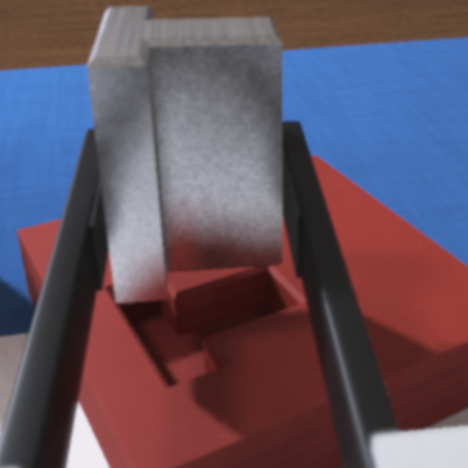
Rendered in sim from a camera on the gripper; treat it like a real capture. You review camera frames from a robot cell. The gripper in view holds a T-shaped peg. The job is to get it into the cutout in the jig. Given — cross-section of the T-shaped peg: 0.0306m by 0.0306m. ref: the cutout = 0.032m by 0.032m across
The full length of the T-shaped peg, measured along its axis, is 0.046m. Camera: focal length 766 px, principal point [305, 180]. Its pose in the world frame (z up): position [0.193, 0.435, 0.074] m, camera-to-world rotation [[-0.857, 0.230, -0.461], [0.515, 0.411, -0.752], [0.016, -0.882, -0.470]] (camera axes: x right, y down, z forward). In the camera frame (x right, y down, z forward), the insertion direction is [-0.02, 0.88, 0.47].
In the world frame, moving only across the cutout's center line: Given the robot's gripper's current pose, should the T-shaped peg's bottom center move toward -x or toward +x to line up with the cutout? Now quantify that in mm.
0 mm

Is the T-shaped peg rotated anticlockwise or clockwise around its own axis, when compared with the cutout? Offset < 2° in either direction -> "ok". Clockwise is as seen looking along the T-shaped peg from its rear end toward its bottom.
Clockwise

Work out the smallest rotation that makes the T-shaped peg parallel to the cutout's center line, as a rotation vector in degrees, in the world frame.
[0, 0, 0]

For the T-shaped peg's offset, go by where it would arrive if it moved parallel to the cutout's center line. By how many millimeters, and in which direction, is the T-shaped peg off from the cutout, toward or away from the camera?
4 mm away from the camera

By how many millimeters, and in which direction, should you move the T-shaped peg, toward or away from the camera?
4 mm toward the camera

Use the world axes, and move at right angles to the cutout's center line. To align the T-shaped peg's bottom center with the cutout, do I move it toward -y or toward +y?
+y

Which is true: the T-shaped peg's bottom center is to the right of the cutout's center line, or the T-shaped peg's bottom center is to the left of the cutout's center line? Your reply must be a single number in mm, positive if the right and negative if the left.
-2

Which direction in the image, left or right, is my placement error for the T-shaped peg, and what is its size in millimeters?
Left, 2 mm
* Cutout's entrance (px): [213, 305]
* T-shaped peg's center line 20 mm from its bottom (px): [196, 165]
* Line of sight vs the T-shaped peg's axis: 57°
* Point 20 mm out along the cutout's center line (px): [209, 219]
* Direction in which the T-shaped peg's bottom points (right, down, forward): [-0.02, 0.88, 0.47]

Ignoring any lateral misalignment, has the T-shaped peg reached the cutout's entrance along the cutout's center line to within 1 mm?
No
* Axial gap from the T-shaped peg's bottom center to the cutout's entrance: 9 mm
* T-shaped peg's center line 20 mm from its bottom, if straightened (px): [196, 165]
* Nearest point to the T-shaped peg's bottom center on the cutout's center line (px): [211, 266]
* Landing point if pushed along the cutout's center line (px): [203, 294]
